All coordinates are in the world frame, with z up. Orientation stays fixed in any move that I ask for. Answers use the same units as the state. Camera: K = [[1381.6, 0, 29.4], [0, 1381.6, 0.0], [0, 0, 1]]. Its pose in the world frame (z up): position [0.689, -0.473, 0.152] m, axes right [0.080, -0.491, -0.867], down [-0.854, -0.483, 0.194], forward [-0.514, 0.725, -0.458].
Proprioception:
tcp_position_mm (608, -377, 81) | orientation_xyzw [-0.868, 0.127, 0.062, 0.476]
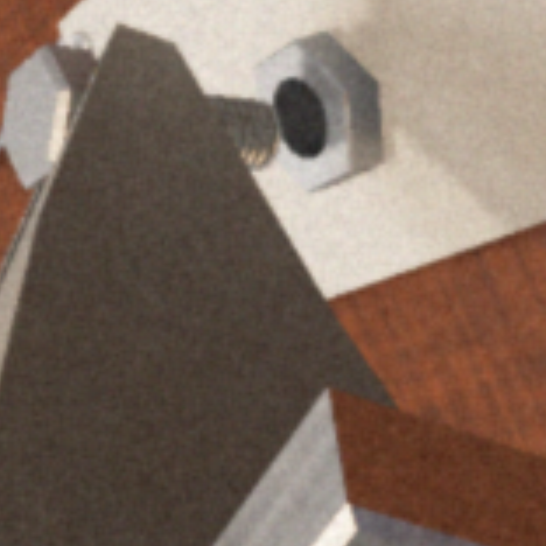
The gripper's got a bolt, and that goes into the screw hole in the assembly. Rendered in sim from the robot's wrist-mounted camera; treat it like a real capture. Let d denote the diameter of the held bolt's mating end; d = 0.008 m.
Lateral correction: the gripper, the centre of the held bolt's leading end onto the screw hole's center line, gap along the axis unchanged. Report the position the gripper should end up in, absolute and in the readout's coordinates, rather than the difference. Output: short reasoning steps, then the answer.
Now at (608, -377, 81)
Move by (0, 1, 0)
x: 608 + 0 = 608
y: -377 + 1 = -376
z: 81 + 0 = 81
=> (608, -376, 81)

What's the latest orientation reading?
[-0.868, 0.127, 0.062, 0.476]

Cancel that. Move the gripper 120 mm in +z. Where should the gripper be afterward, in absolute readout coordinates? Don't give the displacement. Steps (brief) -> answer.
Now at (608, -377, 81)
Move by (0, 0, 120)
x: 608 + 0 = 608
y: -377 + 0 = -377
z: 81 + 120 = 201
=> (608, -377, 201)
